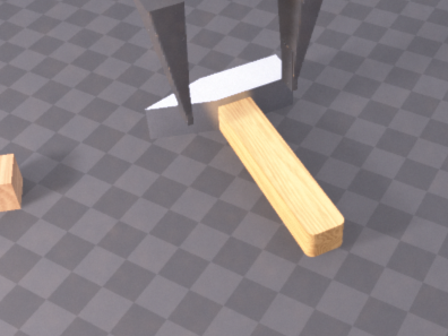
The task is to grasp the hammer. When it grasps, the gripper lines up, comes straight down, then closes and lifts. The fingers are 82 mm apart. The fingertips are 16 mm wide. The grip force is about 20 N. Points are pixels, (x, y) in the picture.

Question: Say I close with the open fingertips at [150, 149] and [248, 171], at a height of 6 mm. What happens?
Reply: A finger hits the hammer on the way in.
